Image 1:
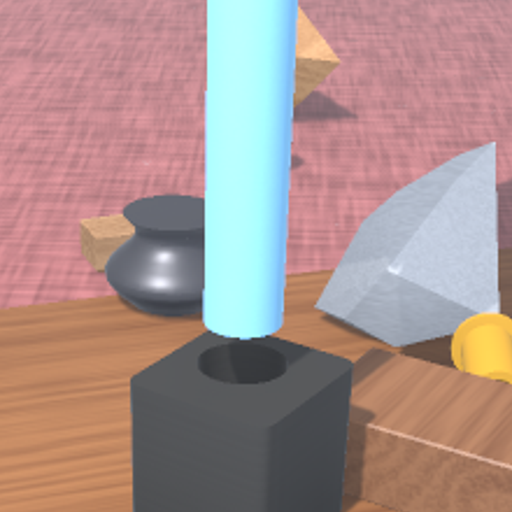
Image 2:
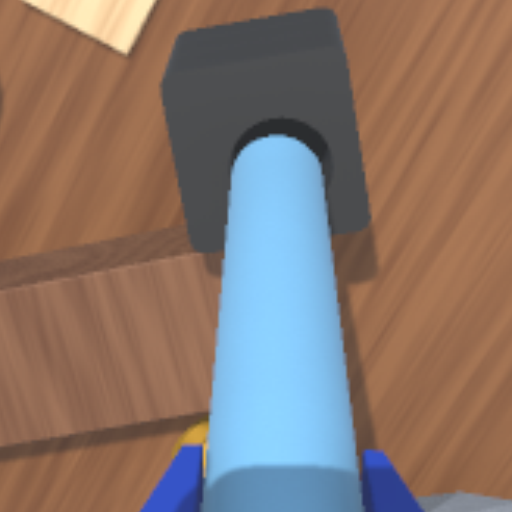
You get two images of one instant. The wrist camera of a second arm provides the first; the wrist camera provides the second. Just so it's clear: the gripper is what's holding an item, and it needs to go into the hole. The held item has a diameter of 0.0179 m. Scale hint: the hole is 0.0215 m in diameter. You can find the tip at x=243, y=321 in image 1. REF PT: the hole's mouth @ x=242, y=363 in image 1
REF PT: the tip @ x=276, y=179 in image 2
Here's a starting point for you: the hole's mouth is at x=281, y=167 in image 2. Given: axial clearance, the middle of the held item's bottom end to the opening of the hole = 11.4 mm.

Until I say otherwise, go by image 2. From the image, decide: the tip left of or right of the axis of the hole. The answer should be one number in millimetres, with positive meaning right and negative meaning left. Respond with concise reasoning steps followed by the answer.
Tip at x=276, y=179, hole at x=281, y=167
Gap along the axis ≈ 11.4 mm
Pushed straight in, it lands at x=276, y=161
Its miss has a component of 4.5 px left
Scale that way ≈ 4.87 px/mm
Offset = 4.5 / 4.87 = 0.9 mm
Answer: -0.9
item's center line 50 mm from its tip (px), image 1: x=249, y=97
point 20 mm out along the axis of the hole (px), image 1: x=245, y=282
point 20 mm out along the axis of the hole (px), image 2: x=281, y=199
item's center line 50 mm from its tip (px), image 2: x=278, y=277
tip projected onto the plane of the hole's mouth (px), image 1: x=241, y=366
